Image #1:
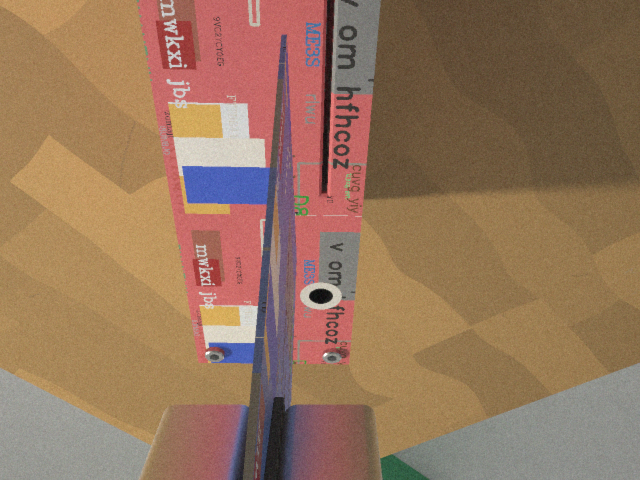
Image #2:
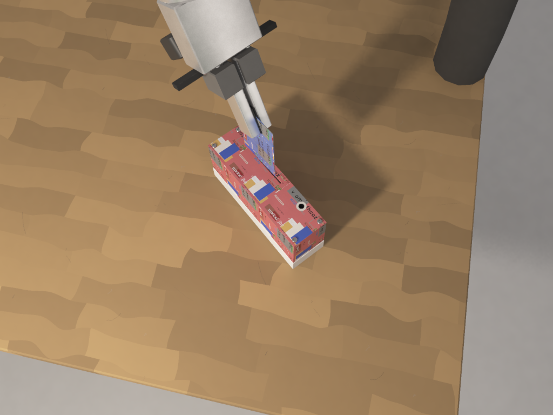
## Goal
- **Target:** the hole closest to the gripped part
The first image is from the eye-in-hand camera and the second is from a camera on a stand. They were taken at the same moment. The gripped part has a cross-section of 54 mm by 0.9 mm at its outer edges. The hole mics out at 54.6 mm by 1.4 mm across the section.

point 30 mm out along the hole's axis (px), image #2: [265, 153]
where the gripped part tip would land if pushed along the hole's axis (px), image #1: [293, 94]
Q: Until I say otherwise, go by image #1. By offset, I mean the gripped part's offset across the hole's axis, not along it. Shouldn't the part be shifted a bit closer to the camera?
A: No
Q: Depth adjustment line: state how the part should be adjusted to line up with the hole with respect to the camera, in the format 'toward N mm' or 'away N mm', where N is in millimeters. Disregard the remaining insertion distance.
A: away 1.1 mm
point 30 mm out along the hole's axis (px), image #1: [328, 194]
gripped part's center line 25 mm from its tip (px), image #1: [284, 259]
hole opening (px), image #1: [327, 100]
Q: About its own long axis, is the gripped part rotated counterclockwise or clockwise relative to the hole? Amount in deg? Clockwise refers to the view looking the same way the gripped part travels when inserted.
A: 2° counterclockwise
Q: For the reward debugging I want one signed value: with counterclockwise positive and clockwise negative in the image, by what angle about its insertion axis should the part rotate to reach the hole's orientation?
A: -2°
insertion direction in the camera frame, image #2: [0.02, 0.42, 0.91]
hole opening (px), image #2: [266, 166]
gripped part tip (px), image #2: [259, 159]
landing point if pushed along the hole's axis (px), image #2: [260, 169]
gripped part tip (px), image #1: [290, 162]
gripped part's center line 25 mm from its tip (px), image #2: [258, 148]
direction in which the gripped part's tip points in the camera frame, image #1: [0.00, -0.71, 0.70]
